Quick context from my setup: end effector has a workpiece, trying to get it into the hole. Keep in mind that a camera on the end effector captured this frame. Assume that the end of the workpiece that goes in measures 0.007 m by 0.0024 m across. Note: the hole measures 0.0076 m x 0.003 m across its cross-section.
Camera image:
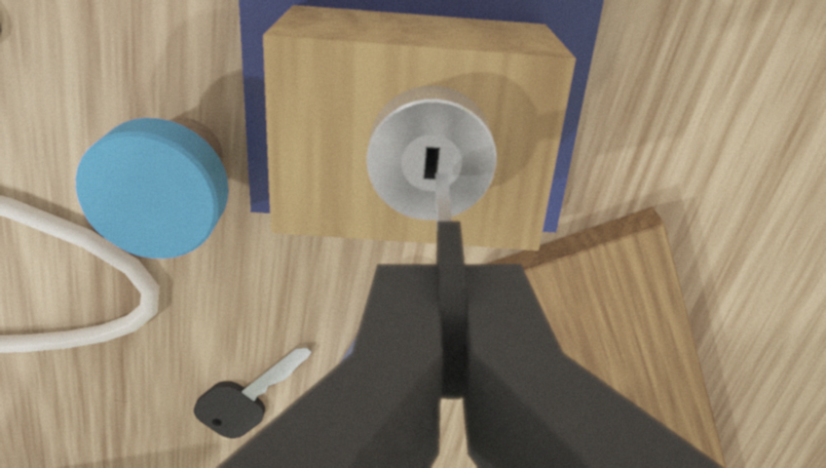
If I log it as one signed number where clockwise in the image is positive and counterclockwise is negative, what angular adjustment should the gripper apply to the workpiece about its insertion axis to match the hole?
4.1°

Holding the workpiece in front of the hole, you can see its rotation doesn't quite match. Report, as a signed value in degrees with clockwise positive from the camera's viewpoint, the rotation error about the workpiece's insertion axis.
-4.1 degrees

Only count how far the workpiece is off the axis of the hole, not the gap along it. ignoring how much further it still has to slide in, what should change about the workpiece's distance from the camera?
make it closer

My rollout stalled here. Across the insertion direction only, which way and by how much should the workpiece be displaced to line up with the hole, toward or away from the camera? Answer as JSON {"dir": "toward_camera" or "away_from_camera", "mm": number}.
{"dir": "toward_camera", "mm": 3.0}

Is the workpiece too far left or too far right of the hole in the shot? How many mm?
Right, 1.8 mm

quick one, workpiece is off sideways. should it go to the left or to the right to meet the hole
to the left
